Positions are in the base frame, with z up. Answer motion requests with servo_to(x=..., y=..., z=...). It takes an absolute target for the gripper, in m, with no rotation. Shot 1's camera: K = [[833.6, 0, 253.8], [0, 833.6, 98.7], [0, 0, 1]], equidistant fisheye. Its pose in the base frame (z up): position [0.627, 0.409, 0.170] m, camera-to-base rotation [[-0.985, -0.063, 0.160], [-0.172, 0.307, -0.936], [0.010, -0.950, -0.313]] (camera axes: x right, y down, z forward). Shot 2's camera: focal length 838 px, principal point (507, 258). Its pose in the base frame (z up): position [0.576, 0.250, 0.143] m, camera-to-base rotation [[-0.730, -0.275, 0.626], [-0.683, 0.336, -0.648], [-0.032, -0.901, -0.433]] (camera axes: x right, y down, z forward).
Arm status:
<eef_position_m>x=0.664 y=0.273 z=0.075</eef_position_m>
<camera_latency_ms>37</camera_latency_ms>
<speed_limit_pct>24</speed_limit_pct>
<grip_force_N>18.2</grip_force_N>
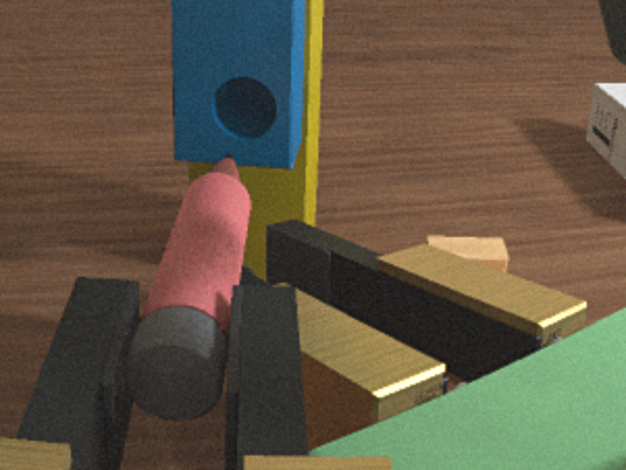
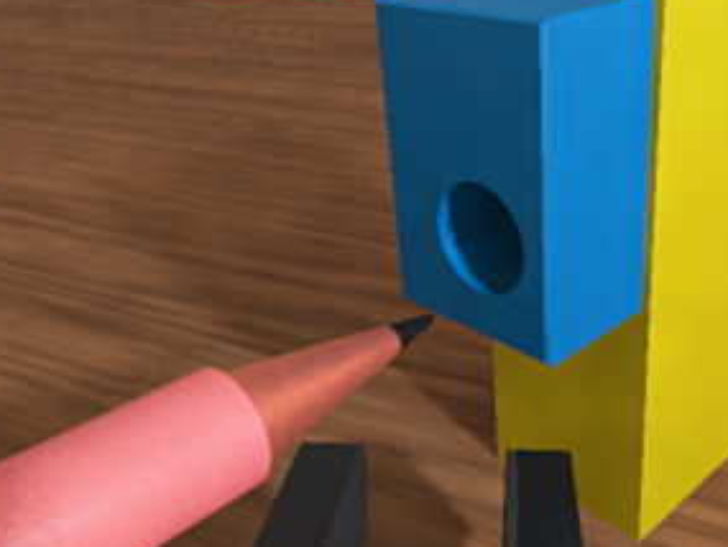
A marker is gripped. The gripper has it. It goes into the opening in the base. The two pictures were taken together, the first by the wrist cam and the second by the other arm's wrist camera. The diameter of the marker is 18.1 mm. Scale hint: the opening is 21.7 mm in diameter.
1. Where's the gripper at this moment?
x=0.664 y=0.273 z=0.075
